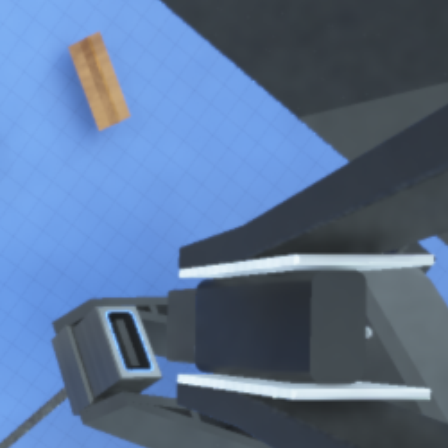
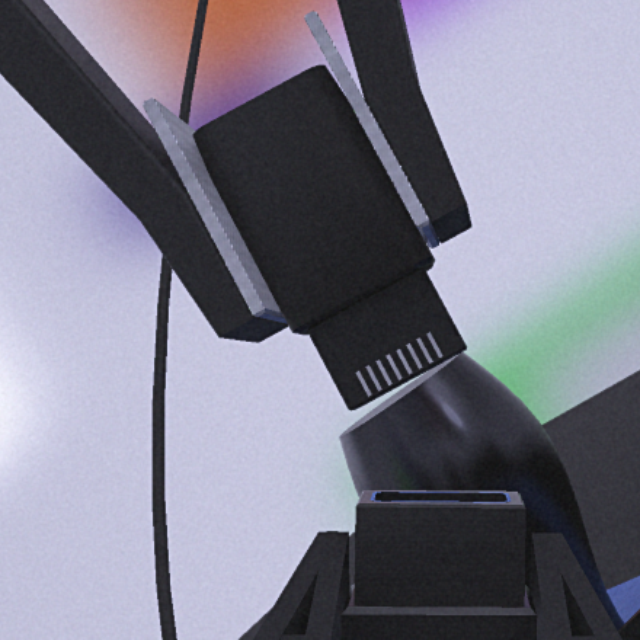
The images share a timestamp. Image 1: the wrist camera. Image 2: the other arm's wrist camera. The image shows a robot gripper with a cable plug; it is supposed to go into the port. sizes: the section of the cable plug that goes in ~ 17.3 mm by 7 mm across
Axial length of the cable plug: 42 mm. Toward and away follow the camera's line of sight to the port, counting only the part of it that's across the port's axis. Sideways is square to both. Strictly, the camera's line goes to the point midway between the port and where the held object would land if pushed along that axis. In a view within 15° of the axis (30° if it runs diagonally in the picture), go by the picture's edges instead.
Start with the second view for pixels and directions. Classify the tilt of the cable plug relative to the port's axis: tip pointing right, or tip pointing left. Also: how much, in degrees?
right, 29°
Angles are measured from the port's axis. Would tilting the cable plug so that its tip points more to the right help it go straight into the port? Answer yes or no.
no
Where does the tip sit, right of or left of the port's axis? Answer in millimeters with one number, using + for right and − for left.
-4
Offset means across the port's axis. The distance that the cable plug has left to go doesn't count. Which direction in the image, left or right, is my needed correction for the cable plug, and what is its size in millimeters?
Right, 4 mm
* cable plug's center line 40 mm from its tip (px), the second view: [269, 116]
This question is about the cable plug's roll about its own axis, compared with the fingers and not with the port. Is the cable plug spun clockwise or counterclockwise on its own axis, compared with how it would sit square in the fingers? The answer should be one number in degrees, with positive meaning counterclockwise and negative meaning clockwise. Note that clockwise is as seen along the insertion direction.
0
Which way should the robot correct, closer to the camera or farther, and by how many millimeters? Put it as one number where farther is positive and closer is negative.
+2 mm
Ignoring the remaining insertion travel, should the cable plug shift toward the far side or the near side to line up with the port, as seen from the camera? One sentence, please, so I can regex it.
It should shift toward the far side.
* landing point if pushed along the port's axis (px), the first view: [142, 354]
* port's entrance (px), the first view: [128, 340]
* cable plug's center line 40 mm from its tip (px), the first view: [329, 326]
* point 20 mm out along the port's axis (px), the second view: [442, 347]
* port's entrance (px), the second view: [440, 497]
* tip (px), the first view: [180, 325]
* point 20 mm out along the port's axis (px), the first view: [176, 301]
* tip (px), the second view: [409, 379]
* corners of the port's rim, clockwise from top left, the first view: [105, 312], [131, 311], [152, 369], [126, 370]
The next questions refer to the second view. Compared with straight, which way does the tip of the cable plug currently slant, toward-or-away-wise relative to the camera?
Toward the camera
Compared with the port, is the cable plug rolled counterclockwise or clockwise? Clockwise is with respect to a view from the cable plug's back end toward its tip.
clockwise
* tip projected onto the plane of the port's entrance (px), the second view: [408, 499]
